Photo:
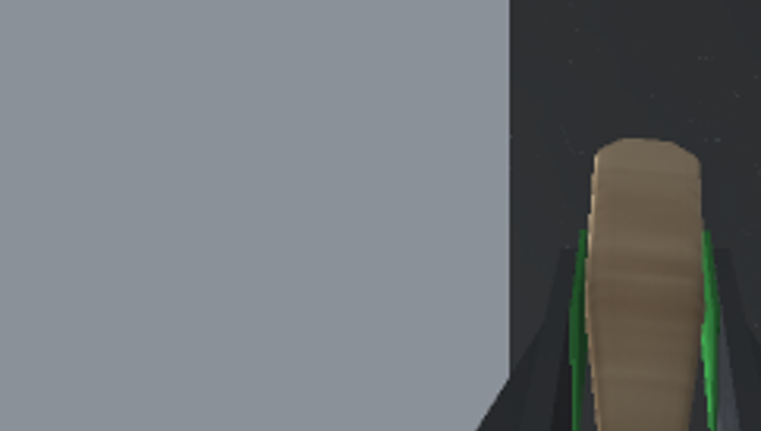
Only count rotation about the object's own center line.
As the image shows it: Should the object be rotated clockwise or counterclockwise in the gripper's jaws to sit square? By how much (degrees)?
6.1° counterclockwise
